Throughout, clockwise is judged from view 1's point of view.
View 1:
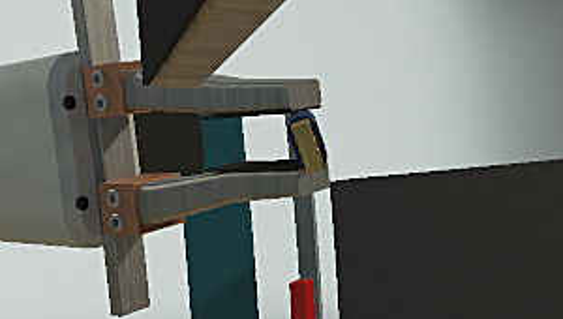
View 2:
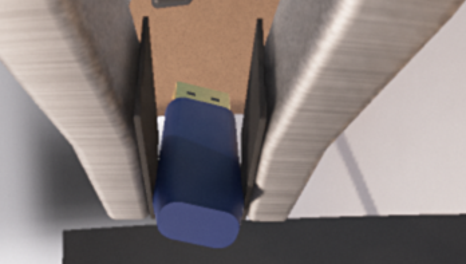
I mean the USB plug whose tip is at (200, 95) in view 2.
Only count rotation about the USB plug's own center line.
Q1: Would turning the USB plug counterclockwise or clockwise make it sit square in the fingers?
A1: Clockwise
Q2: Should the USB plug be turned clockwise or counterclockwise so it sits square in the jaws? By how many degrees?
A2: Clockwise, 13.9°
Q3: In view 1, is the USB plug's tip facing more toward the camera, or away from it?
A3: Toward
